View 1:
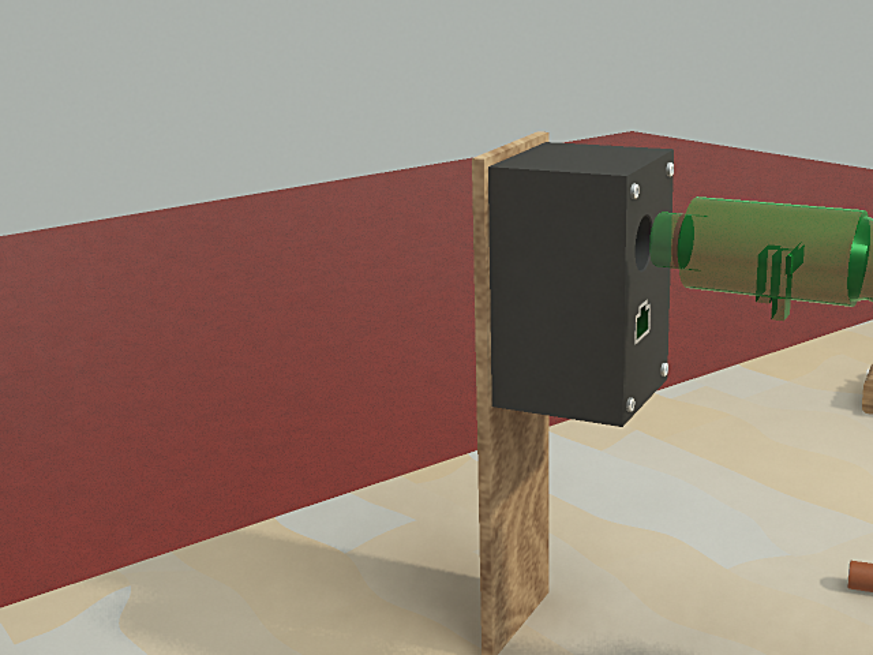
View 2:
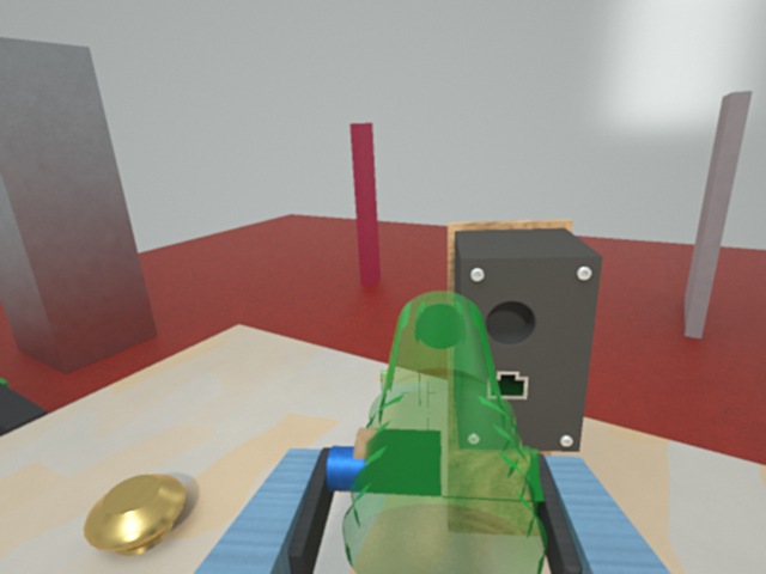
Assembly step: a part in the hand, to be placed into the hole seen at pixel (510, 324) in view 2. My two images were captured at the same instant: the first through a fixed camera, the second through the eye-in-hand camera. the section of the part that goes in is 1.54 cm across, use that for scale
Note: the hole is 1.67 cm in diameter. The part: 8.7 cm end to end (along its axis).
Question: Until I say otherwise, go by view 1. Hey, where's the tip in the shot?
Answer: [657, 239]

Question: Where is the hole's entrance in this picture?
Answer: [644, 243]

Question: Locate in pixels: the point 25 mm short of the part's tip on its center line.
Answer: [746, 247]

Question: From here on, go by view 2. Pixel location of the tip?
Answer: [440, 316]

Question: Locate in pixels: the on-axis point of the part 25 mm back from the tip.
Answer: [440, 353]

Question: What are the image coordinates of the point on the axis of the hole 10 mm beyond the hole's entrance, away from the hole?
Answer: [515, 336]

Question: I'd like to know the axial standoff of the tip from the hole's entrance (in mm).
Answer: 11.9

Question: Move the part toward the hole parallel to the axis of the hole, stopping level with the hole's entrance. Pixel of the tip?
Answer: [439, 303]

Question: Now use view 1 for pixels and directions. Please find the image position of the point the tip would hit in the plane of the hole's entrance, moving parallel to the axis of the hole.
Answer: [617, 235]

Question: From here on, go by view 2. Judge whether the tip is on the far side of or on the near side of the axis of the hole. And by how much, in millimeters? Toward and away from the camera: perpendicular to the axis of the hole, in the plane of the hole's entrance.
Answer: 13.4 mm to the near side

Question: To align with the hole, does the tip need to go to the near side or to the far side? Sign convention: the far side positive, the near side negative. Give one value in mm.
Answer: 13.4

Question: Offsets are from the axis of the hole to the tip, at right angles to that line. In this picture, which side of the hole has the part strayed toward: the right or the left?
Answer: It has strayed toward the left.

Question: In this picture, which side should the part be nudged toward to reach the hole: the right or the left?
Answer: It should be nudged toward the right.

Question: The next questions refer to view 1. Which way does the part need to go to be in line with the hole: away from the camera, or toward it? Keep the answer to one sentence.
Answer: It needs to go away from the camera.

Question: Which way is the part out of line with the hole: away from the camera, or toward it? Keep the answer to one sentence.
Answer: It is out of line toward the camera.
